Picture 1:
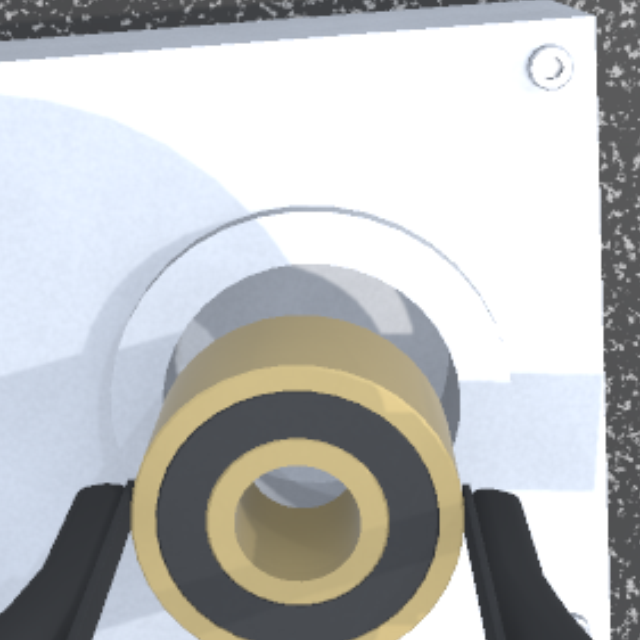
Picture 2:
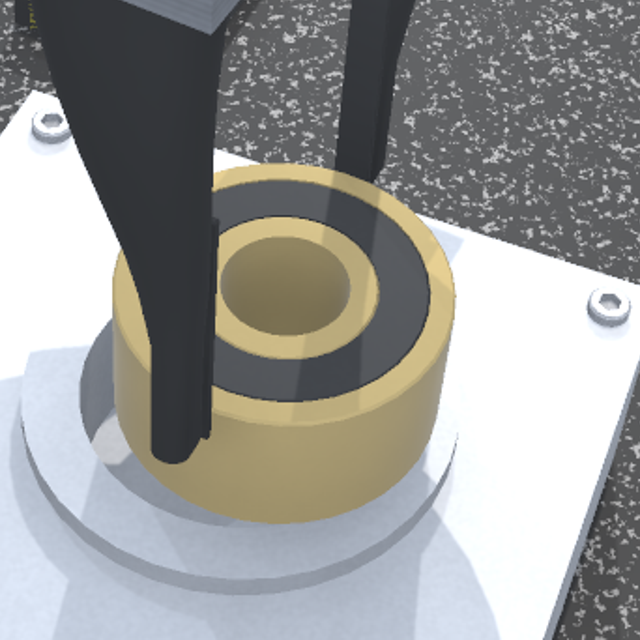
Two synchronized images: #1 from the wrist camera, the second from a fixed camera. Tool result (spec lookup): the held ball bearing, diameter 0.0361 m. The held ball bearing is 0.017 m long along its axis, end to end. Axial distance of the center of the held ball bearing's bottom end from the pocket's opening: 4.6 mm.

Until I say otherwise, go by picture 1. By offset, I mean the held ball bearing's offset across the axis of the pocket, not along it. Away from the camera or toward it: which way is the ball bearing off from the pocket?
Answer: away
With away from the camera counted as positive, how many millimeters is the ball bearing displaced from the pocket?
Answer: 4.6 mm
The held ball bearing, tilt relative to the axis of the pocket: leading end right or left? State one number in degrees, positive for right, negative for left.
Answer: 0
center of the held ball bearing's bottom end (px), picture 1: (302, 456)
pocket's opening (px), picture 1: (311, 407)
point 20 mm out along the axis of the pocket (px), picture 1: (307, 476)
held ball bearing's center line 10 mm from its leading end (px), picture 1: (299, 493)
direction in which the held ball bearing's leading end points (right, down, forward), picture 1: [0.00, -0.25, 0.97]
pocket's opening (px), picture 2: (243, 390)
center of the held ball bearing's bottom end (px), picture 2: (277, 387)
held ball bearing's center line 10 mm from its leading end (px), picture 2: (281, 330)
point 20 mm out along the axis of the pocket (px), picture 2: (250, 275)
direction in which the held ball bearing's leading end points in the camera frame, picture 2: [-0.10, 0.69, 0.72]
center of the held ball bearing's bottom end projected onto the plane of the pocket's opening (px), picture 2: (275, 412)
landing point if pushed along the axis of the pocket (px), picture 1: (303, 441)
